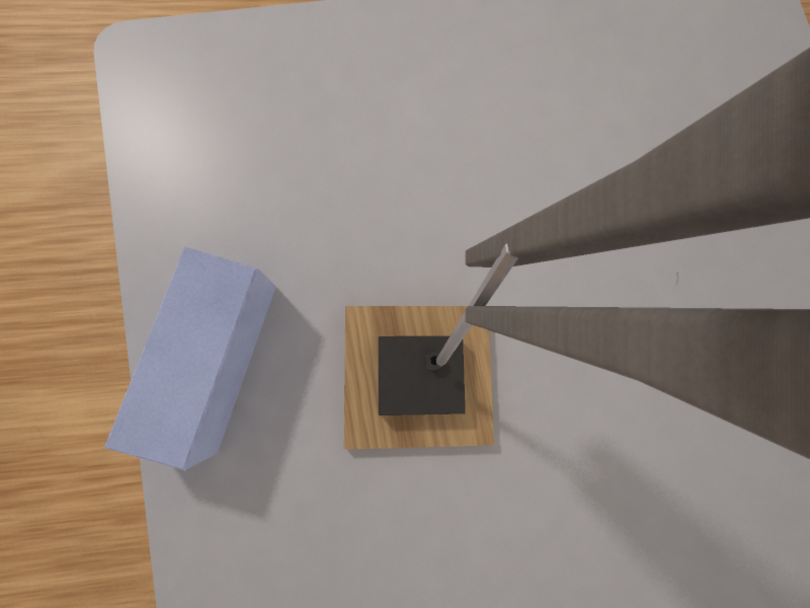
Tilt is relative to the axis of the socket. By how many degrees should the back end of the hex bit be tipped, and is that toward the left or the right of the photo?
2°, toward the left.
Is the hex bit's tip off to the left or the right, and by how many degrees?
The left, 2°
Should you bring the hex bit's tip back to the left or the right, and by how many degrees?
The right, 2°
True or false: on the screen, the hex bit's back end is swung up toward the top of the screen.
True
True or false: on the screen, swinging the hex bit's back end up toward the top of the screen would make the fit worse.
True
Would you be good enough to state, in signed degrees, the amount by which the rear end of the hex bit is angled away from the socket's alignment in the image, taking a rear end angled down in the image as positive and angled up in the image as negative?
-15°
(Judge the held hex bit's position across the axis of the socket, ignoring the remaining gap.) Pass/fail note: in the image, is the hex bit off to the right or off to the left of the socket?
Off to the right
